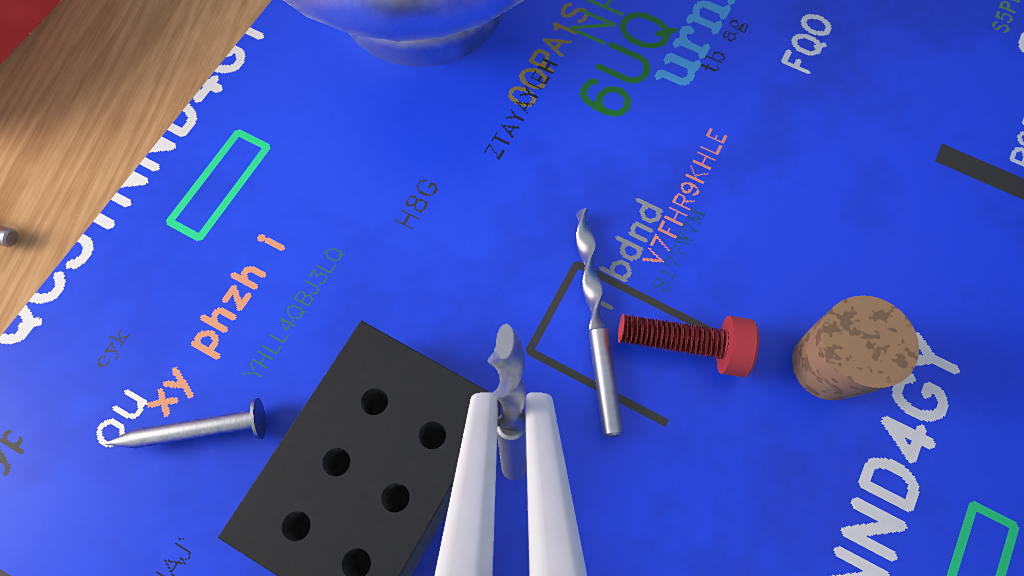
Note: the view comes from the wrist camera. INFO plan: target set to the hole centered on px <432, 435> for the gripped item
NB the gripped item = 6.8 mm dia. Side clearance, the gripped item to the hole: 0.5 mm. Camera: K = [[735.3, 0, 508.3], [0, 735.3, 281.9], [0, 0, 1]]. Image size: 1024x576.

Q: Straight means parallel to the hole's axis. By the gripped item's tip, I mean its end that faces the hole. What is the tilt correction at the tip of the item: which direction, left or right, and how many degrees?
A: Left, 2°
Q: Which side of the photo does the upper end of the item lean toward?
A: The left.
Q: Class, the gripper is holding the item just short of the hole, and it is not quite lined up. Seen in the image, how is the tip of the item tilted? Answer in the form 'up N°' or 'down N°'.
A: down 10°
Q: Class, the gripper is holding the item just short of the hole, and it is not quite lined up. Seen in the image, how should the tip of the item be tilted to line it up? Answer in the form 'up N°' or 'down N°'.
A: up 10°
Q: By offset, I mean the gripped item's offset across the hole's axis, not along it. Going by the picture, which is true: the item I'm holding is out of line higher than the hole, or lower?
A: lower
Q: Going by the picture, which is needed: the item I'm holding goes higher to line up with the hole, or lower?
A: higher
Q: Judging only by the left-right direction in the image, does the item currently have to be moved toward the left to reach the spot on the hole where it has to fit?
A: Yes
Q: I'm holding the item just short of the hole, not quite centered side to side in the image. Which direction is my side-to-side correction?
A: Leftward.
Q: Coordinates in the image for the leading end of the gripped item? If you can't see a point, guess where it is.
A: [514, 468]
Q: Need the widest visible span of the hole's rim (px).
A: 28 px
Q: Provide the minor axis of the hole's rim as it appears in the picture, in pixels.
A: 27 px
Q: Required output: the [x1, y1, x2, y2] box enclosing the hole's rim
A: [418, 421, 446, 449]
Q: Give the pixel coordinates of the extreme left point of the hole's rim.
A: [418, 435]
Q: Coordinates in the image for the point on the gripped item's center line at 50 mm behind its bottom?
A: [509, 400]
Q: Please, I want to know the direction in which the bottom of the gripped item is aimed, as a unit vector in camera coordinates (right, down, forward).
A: [0.03, 0.50, 0.87]
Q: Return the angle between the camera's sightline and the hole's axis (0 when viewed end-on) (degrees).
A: 10°
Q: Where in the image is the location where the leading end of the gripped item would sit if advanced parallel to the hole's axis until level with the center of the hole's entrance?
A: [513, 471]
